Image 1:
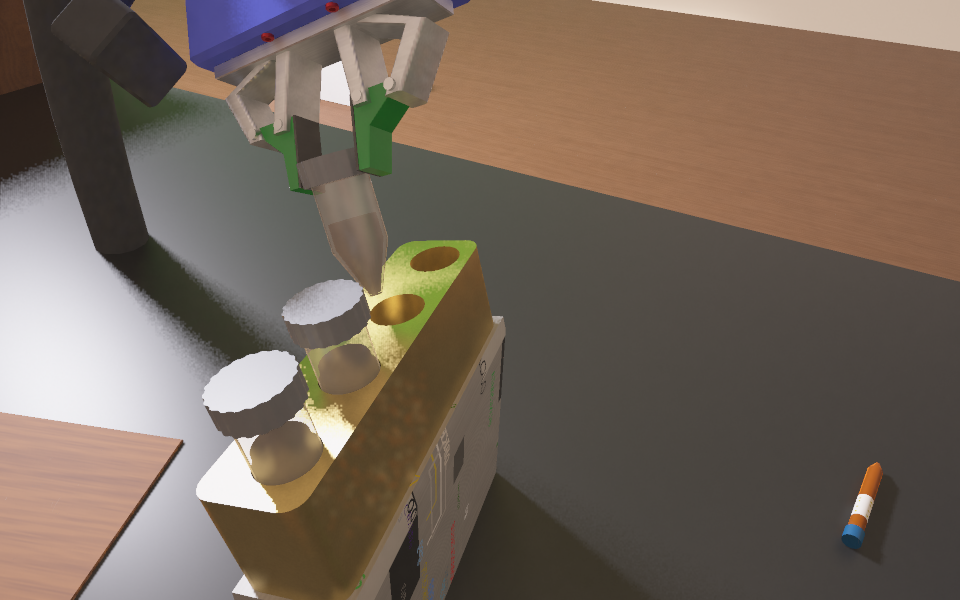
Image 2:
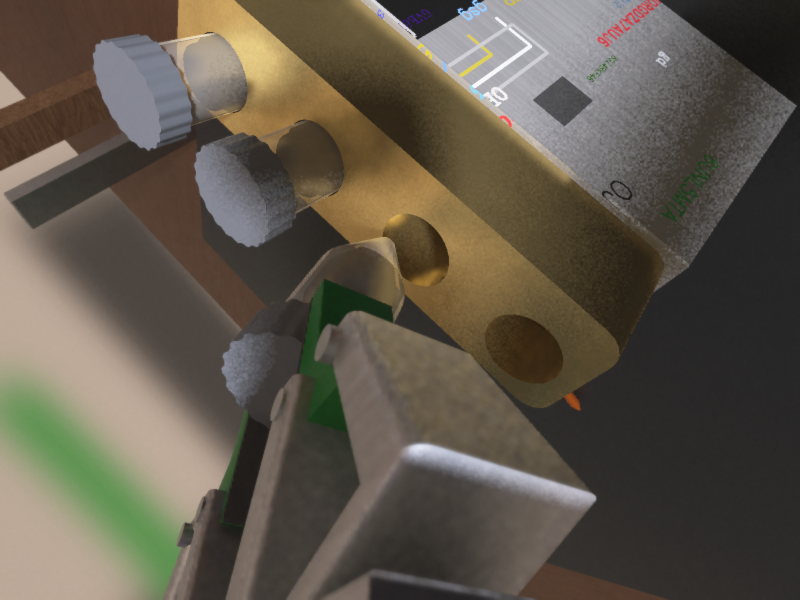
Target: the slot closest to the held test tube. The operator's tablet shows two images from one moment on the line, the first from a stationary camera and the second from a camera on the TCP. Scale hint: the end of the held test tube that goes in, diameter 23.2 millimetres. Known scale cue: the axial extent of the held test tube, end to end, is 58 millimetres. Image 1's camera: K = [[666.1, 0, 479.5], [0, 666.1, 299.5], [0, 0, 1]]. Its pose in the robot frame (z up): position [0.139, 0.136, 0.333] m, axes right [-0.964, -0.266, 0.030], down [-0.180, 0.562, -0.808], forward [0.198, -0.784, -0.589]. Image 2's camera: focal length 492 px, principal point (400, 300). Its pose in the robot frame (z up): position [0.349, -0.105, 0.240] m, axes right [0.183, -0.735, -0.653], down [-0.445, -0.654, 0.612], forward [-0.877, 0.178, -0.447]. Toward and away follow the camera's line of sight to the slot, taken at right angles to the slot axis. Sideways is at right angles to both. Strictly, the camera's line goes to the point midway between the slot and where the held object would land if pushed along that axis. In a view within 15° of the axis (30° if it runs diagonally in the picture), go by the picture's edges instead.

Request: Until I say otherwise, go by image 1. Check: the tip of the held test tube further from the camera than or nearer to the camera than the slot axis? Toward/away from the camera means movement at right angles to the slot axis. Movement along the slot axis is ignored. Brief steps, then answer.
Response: Image 1: tip at (375, 294), slot at (397, 309)
Image 2: tip at (385, 246), slot at (414, 251)
Let g be the gap along the axis, d the offset away from image 1's camera, and s the offset to the right in image 1
s ≈ -6.6 mm
In image 1 it looks 8.4 mm out along the axis: 0.87 g + 0.5 d + 0.01 s = 8.4
In image 2 it looks 5.6 mm out along the axis: 0.71 g - 0.53 d + 0.46 s = 5.6
Solving: g = 10.8 mm, d = -1.8 mm
So: nearer
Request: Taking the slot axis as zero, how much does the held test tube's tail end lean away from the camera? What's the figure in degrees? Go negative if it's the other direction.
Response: 20
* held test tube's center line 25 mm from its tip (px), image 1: (357, 235)
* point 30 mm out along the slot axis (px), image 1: (378, 247)
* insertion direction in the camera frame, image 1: [0.19, 0.83, 0.52]
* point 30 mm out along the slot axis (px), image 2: (349, 302)
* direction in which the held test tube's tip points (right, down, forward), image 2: [0.28, -0.56, 0.78]
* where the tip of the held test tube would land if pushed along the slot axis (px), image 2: (407, 230)
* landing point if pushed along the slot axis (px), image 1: (382, 316)
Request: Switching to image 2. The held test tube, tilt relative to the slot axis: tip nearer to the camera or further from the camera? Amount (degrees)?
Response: 15 degrees further
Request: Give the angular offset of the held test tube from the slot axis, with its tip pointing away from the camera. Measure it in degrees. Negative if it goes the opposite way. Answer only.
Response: 15
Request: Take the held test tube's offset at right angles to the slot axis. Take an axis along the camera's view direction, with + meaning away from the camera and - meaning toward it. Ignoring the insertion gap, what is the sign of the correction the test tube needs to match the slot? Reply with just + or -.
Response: +
